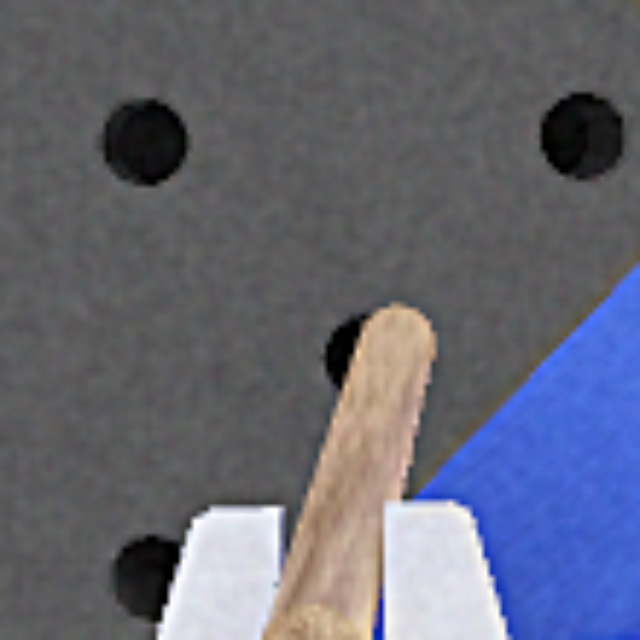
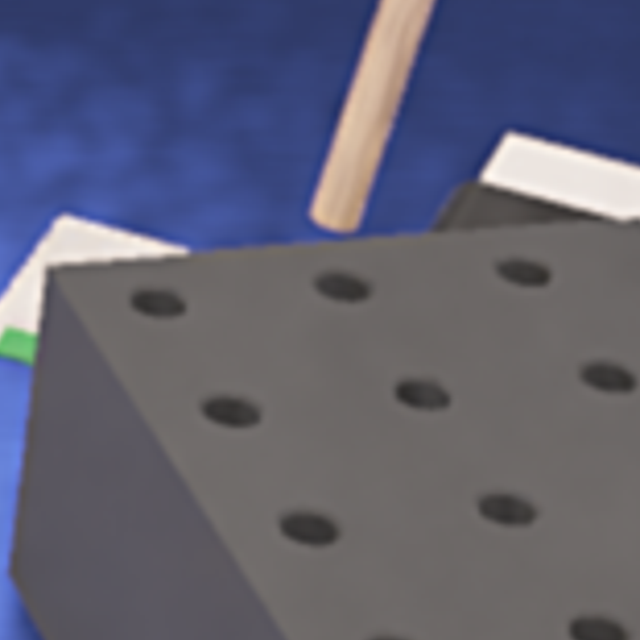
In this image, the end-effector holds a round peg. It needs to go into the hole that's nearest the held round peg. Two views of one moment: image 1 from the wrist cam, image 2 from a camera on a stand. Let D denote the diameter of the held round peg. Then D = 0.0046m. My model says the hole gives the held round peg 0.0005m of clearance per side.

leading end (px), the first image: (397, 342)
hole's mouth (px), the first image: (367, 358)
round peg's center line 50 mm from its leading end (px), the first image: (326, 600)
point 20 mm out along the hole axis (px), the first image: (380, 384)
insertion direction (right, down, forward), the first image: [-0.06, -0.02, 1.00]
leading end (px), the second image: (333, 219)
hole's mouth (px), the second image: (343, 285)
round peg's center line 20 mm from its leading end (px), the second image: (393, 42)
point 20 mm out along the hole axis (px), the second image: (370, 112)
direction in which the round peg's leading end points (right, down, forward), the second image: [-0.25, 0.91, 0.34]
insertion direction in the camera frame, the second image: [-0.07, 0.90, 0.43]
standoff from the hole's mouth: 7.9 mm
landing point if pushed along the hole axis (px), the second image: (323, 287)
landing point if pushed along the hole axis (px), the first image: (391, 333)
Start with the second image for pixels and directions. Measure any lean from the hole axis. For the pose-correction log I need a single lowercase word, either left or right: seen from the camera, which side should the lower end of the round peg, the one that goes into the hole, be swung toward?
right
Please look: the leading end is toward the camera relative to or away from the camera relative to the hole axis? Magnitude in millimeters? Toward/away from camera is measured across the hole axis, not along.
toward, 1.0 mm
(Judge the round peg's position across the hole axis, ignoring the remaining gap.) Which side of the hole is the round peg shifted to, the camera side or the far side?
The camera side, 1.0 mm.
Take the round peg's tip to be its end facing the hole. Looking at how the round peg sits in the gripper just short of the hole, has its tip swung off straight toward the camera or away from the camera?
Its tip has swung 7° toward the camera.
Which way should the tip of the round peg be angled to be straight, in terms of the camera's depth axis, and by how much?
Away from the camera, 7°
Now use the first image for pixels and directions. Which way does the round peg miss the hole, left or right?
right
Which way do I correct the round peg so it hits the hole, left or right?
left
